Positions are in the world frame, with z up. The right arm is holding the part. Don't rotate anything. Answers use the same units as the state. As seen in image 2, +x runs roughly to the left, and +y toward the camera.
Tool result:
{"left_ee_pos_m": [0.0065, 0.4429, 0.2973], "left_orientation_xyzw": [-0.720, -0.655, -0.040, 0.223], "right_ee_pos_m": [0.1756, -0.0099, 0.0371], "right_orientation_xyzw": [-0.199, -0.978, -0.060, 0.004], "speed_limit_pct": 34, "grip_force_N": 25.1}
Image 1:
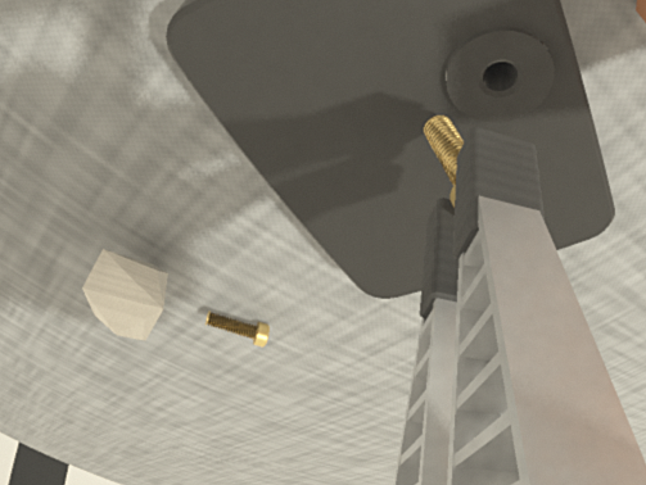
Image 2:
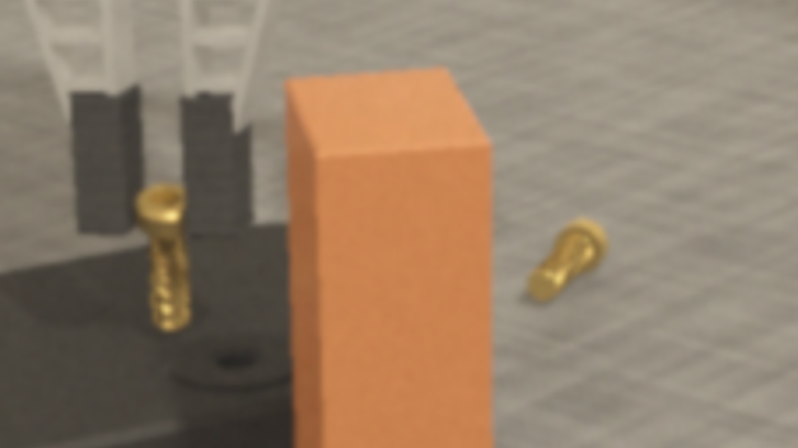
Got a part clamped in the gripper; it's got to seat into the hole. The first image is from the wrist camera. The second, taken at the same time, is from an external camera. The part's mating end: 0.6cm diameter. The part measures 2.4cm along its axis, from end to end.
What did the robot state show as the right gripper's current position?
[0.1756, -0.0099, 0.0371]
